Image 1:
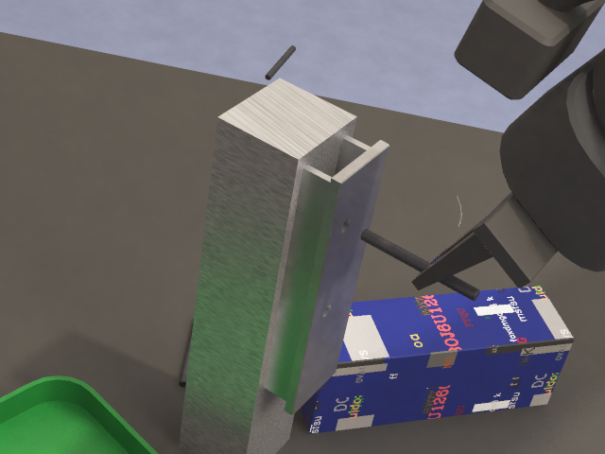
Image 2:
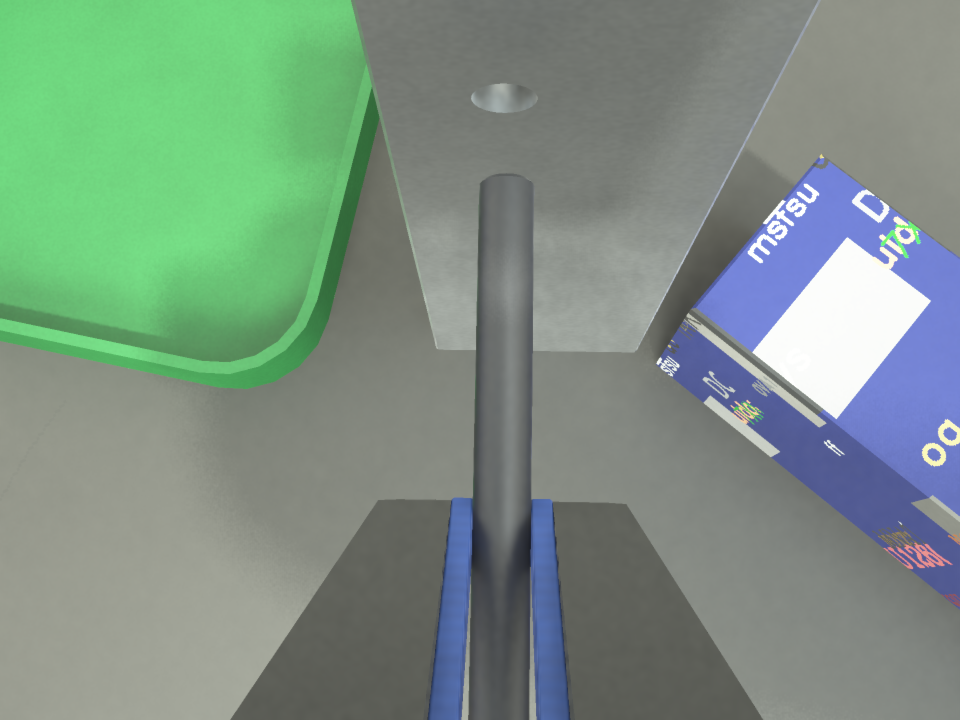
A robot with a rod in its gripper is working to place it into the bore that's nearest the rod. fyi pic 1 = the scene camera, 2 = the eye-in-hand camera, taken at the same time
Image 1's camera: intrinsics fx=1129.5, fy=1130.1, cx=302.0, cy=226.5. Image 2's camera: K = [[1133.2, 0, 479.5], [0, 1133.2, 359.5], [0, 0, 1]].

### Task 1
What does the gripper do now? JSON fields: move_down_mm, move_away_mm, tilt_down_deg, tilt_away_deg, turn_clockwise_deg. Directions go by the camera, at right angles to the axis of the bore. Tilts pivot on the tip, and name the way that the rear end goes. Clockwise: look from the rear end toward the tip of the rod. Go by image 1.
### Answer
{"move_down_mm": 0.3, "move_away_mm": -0.2, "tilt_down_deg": 0, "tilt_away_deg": 0, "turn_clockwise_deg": 0}
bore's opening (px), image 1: (345, 225)
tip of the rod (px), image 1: (363, 233)
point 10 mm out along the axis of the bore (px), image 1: (368, 237)
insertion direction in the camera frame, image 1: [-0.81, -0.45, 0.37]
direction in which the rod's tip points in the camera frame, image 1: [-0.81, -0.45, 0.37]
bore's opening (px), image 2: (504, 98)
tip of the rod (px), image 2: (506, 181)
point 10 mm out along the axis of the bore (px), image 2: (502, 209)
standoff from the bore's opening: 7.6 mm
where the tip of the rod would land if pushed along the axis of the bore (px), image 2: (507, 98)
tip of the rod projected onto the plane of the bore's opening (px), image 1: (346, 224)
